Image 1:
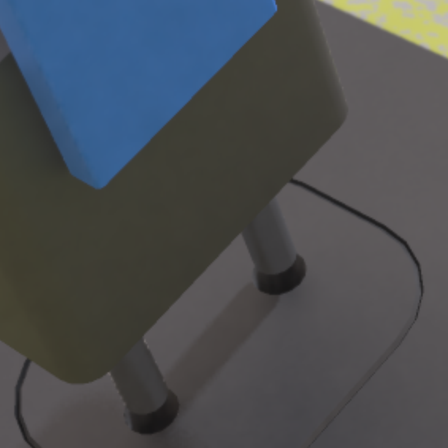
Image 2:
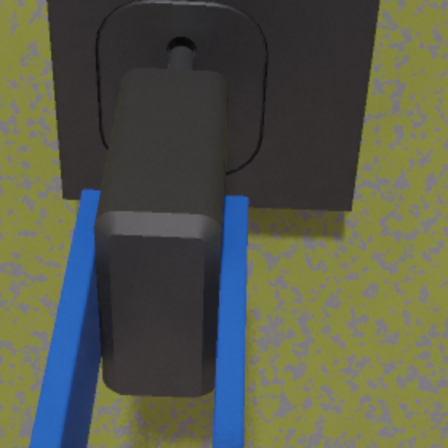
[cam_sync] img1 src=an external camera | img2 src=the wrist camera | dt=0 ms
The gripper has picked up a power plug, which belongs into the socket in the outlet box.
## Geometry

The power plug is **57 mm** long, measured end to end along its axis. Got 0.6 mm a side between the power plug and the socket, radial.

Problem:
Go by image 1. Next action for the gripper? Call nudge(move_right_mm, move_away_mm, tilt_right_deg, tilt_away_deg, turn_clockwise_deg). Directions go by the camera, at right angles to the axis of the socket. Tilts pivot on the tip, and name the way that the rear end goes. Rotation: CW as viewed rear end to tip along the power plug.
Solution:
nudge(-0.2, 0.1, 0, 0, 0)

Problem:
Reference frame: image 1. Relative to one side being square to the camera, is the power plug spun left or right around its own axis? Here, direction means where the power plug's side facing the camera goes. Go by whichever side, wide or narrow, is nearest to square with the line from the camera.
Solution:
Right
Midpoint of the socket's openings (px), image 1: (216, 340)
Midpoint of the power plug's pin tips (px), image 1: (212, 327)
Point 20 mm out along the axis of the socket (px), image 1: (159, 213)
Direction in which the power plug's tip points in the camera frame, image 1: [0.28, 0.63, 0.72]
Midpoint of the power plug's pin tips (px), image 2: (181, 99)
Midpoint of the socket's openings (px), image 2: (181, 93)
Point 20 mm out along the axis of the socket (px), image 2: (174, 158)
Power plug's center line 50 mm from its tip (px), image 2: (161, 286)
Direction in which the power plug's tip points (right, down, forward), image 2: [0.01, -0.64, 0.77]
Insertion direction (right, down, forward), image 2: [0.01, -0.64, 0.77]
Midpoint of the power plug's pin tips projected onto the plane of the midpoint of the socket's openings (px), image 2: (182, 93)
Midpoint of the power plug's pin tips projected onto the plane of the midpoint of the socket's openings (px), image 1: (218, 339)

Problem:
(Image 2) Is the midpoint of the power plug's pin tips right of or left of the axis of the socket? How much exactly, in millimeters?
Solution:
0 mm
